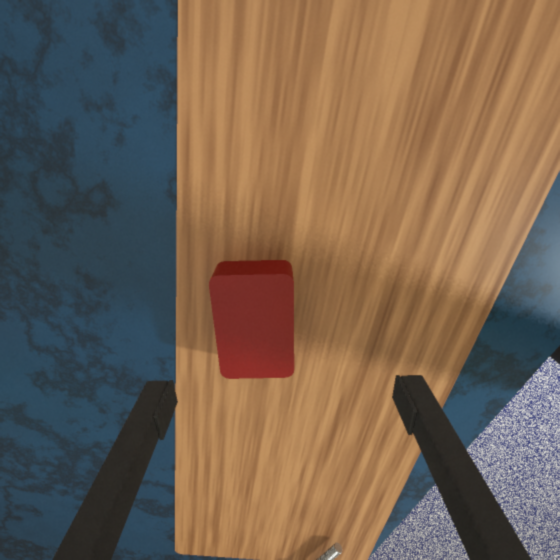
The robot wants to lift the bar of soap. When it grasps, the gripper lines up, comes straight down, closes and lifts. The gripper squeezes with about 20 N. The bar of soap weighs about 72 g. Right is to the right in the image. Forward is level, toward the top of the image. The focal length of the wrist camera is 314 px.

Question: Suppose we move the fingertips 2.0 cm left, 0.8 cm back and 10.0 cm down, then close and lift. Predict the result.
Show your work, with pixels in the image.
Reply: Open fingertips: (192, 282) and (307, 280)
Their height above the table: 1.1 cm
Way in: clear.
The fingers overlap it by 1.2 cm from their tips.
Width at the pads: 5.0 cm
Once gripped, the pads press on it head-on.
Weight: about 72 g
Center of mass: (255, 321), 2.9 cm horizontally from the middle of where it's gripped
The pads can hold that.
Answer: It's held firmly, and lifts cleanly.
